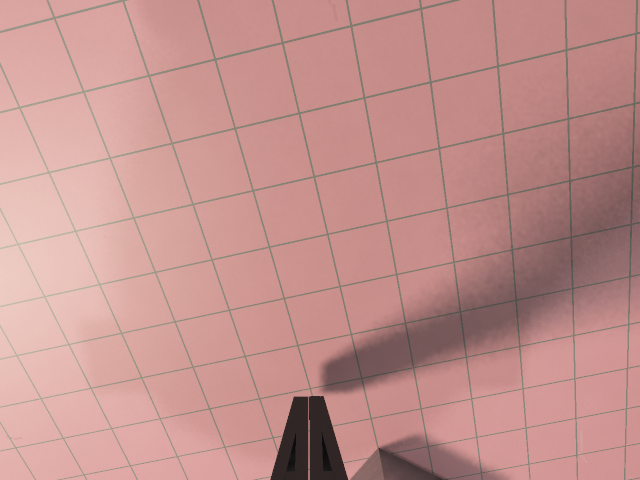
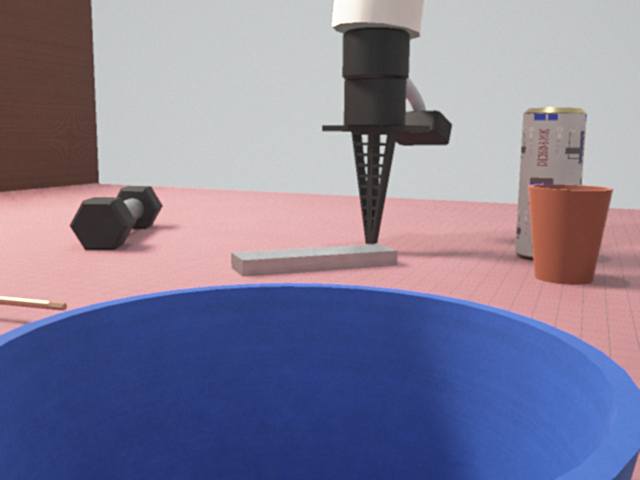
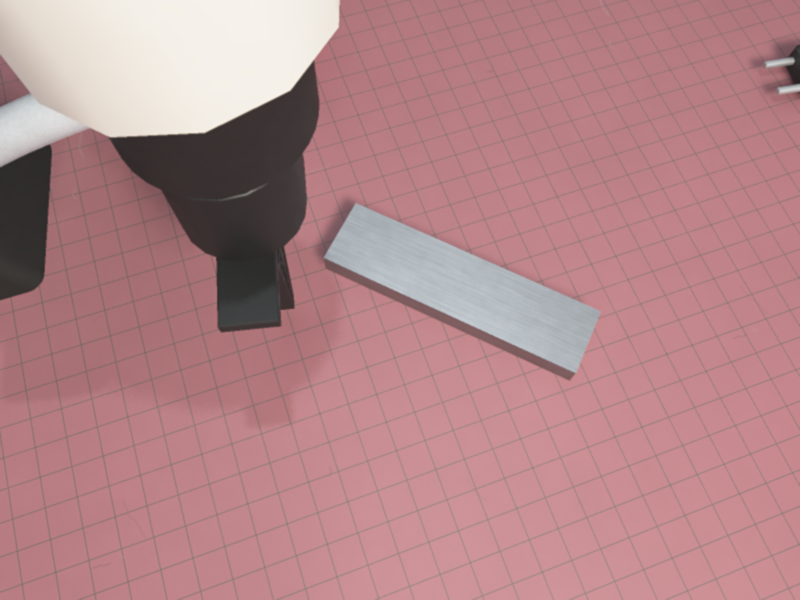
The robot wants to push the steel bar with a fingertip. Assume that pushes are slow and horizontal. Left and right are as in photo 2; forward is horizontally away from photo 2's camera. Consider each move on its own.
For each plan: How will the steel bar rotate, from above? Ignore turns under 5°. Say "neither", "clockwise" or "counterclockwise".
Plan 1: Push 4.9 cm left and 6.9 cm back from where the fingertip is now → clockwise
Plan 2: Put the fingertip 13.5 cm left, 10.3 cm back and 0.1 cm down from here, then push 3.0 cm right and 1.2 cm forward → neither
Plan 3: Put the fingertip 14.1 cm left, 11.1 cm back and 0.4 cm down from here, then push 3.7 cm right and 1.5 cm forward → neither
